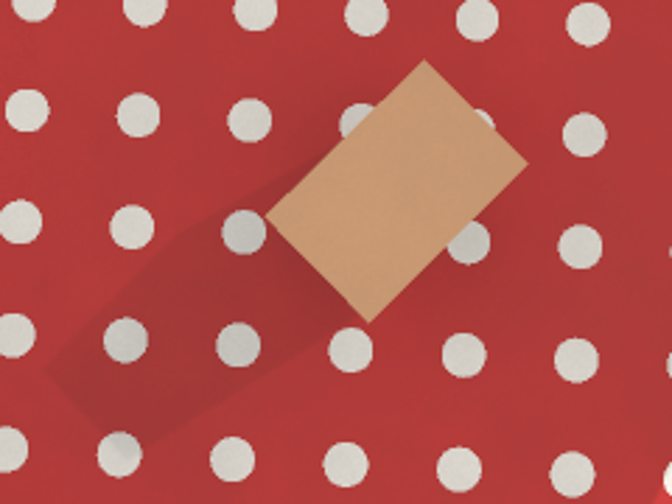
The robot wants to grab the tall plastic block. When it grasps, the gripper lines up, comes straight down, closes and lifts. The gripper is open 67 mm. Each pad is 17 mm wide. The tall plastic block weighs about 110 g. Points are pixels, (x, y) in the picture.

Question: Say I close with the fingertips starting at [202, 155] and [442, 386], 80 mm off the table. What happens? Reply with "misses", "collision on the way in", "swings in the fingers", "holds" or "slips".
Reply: holds
